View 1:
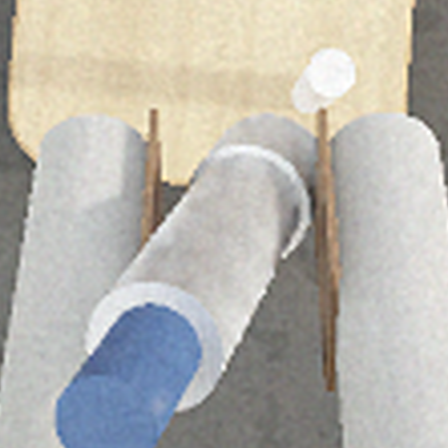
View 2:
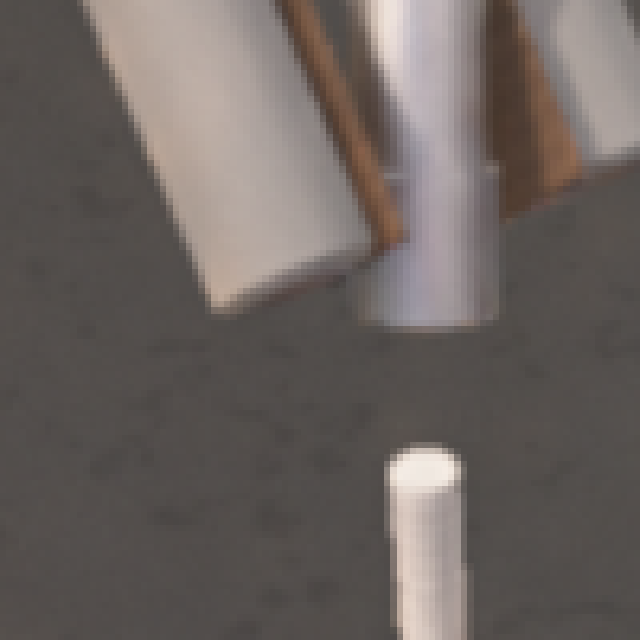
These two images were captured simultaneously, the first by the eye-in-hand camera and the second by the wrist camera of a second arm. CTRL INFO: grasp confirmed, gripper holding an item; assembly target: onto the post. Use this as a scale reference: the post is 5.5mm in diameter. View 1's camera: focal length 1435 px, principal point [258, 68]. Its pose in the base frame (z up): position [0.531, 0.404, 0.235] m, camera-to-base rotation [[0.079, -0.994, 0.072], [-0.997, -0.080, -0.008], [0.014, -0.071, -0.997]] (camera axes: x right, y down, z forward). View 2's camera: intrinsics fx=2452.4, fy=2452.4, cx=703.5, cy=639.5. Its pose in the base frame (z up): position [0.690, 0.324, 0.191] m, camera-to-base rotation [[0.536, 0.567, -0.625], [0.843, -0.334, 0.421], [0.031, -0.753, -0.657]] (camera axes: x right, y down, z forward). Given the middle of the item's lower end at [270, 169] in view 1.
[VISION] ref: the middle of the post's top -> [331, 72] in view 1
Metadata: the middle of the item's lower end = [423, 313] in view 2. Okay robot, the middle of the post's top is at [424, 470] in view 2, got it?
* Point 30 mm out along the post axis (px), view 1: [351, 51]
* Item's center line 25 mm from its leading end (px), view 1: [218, 249]
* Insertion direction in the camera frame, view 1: [-0.01, 0.07, 1.00]
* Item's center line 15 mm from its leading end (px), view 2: [419, 134]
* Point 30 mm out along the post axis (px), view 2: [406, 148]
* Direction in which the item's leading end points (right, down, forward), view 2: [-0.02, 0.94, 0.33]
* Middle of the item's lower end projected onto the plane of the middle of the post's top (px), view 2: [426, 376]
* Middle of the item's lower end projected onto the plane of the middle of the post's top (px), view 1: [269, 169]
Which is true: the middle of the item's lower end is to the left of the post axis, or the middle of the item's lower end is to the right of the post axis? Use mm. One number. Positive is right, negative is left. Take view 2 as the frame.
0.6
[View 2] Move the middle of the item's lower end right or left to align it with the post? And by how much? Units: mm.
Left, 0.6 mm
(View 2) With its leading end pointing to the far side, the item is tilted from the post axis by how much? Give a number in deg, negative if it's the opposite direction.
-22
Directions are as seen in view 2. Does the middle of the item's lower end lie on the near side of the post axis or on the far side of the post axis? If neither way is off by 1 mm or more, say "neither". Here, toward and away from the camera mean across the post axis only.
Far side
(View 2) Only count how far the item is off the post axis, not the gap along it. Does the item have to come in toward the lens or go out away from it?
in
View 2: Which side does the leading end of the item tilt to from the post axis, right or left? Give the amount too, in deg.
Left, 2°
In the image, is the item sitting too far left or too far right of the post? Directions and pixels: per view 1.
Left
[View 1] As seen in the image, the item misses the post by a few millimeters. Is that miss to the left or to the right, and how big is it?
To the left, 7.3 mm
